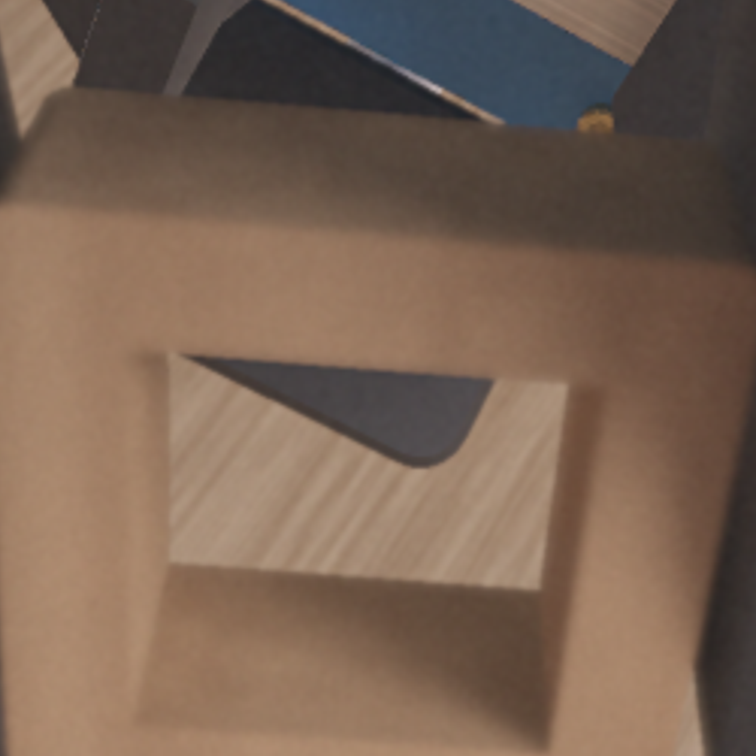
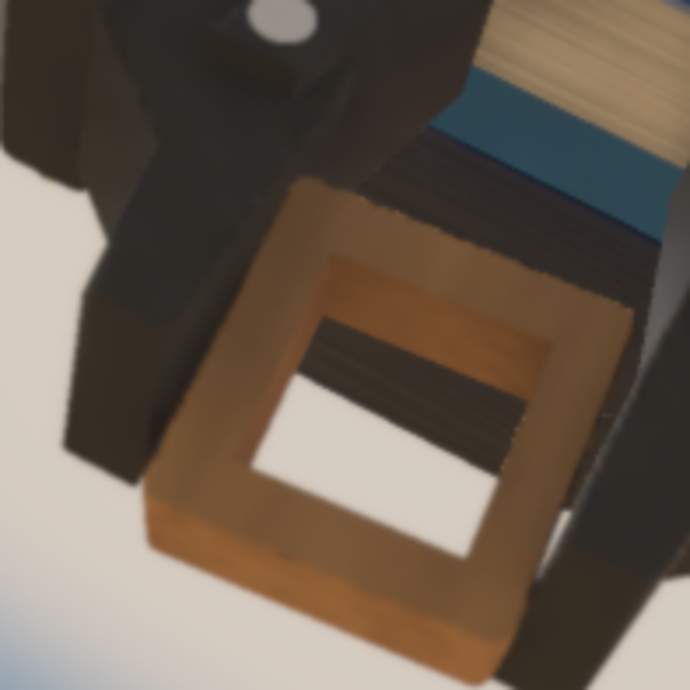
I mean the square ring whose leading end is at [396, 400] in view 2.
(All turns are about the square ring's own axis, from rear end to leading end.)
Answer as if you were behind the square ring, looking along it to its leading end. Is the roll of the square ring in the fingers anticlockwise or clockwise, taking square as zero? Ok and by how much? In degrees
clockwise, 4.9°
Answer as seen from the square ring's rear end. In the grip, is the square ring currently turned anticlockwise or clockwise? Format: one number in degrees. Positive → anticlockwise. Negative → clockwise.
-4.9
